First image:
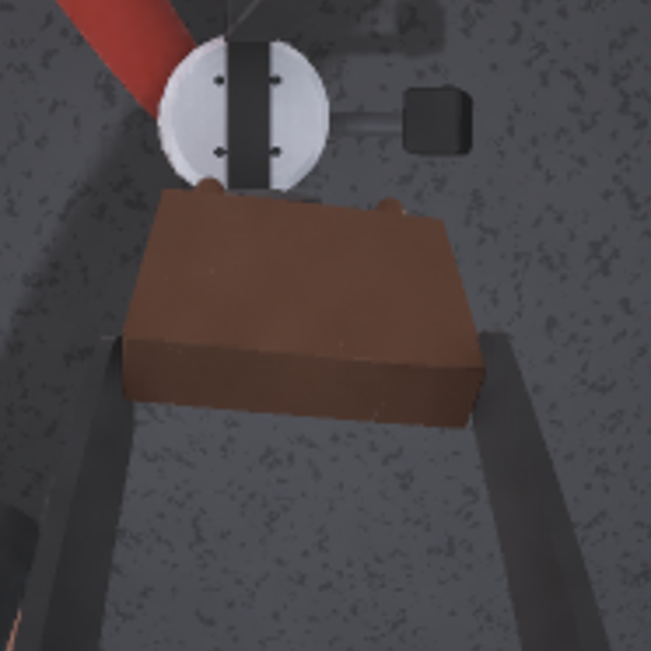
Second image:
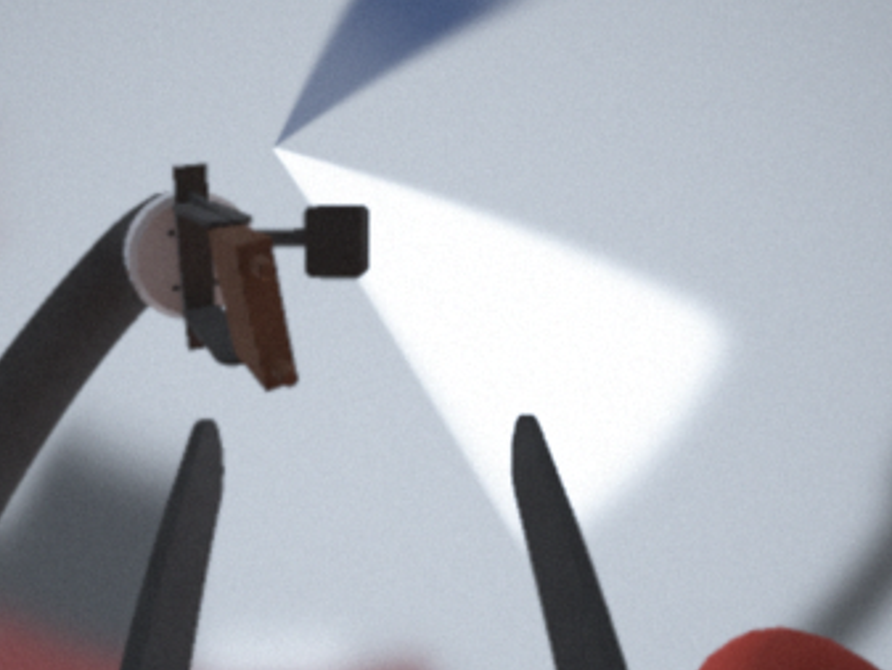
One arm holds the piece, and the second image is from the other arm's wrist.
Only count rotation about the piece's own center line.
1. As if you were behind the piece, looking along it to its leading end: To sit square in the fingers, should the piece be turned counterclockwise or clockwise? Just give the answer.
counterclockwise

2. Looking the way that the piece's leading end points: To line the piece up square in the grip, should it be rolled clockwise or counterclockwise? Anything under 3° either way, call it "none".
counterclockwise

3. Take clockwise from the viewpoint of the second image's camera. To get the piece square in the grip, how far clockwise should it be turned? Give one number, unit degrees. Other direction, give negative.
8
